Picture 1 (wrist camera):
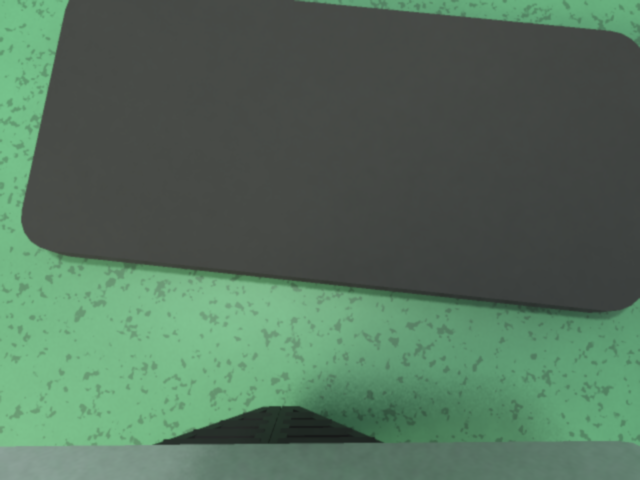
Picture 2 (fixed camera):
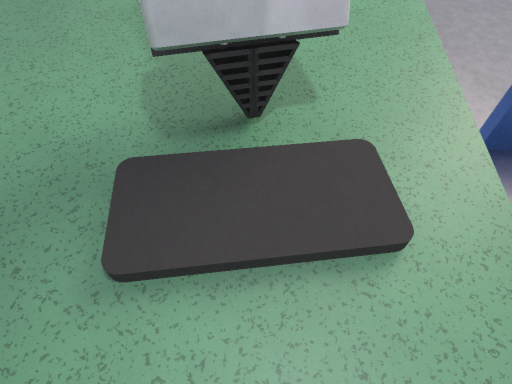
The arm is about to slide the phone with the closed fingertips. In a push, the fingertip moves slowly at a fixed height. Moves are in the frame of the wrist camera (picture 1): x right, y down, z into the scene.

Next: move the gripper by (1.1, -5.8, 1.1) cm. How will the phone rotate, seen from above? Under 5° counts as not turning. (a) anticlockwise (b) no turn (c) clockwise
b

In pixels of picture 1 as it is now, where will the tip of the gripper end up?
(325, 203)

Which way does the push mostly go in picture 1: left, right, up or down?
up

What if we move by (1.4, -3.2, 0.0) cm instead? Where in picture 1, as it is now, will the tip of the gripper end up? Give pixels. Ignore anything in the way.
(339, 302)

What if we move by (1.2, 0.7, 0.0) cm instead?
(331, 460)
